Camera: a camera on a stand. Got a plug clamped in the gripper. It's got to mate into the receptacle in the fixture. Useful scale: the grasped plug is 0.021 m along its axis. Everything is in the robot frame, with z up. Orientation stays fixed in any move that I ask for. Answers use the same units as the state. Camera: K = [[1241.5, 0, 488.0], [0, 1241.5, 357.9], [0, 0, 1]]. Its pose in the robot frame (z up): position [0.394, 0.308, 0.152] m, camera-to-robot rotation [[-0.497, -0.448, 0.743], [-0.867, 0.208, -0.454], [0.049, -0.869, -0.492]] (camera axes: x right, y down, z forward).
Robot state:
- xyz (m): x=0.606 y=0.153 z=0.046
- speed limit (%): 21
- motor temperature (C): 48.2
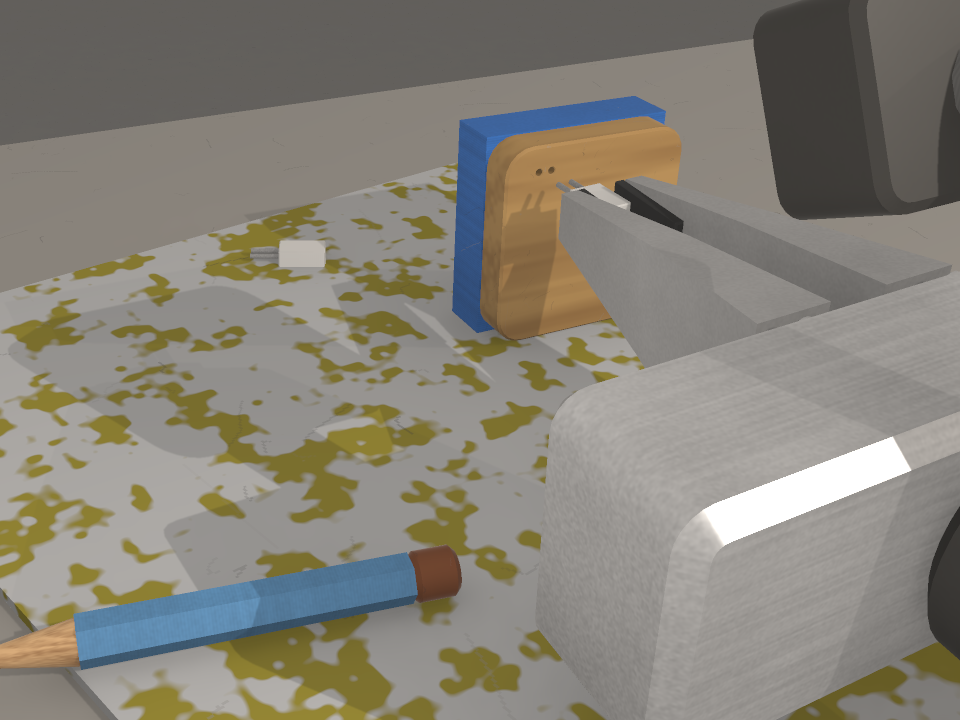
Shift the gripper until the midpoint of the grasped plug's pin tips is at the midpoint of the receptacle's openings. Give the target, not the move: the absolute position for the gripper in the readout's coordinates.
x=0.614 y=0.153 z=0.046
